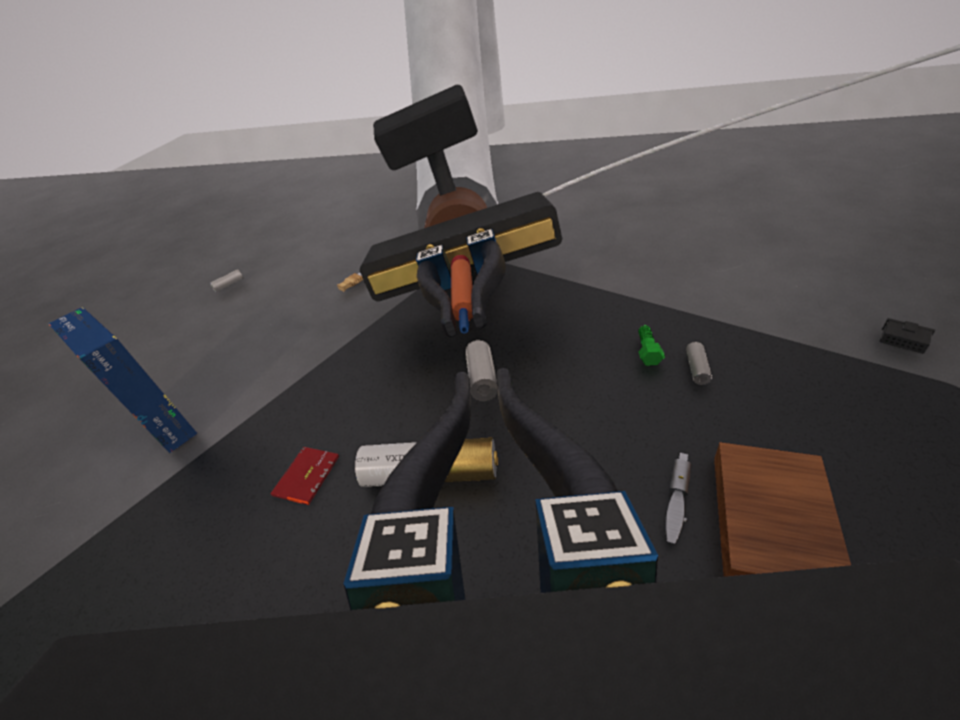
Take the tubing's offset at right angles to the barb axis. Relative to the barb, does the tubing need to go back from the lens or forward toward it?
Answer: Back from the lens, 1 mm.
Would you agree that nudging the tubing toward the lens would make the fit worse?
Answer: Yes
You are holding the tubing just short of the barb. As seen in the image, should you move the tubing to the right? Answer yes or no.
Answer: No
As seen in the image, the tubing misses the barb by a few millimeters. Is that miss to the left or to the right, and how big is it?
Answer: To the right, 5 mm
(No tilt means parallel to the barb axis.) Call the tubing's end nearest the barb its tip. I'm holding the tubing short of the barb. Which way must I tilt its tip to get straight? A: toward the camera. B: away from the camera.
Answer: B
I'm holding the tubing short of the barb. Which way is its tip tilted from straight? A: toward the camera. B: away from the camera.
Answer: A
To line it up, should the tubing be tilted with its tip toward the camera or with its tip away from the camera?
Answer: Tilt it 2.6° with its tip away from the camera.
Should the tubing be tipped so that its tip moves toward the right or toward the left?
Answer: Its tip should move toward the right.
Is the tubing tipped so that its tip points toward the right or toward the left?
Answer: Its tip points toward the left.
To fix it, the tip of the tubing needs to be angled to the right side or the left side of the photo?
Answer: It needs to be angled to the right side.
